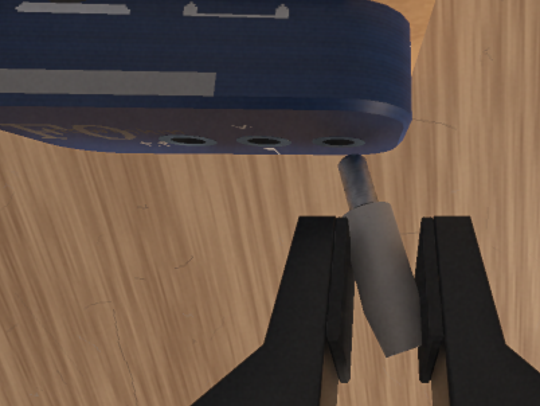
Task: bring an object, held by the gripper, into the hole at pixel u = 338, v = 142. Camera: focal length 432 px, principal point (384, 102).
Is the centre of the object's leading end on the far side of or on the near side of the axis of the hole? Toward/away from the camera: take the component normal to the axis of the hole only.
Far side
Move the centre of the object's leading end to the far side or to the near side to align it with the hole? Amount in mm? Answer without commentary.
Near side, 5 mm
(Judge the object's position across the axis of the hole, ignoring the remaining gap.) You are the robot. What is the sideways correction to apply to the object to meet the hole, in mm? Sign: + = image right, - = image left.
-2 mm
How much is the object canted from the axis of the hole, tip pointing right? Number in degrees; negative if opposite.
-15
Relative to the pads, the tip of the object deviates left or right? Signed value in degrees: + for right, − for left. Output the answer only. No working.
-17
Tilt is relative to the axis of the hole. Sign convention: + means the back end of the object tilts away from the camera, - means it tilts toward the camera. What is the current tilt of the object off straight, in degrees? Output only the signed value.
-16
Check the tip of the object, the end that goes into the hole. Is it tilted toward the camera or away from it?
Away from it
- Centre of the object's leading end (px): (350, 158)
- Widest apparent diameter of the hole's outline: 32 px
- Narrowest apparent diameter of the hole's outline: 6 px
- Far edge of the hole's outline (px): (338, 145)
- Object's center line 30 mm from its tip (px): (398, 327)
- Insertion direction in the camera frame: [0.00, -0.96, 0.29]
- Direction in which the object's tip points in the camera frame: [-0.29, -0.82, 0.49]
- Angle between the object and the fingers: 22°
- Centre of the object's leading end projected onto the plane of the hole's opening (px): (350, 147)
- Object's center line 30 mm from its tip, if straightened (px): (346, 332)
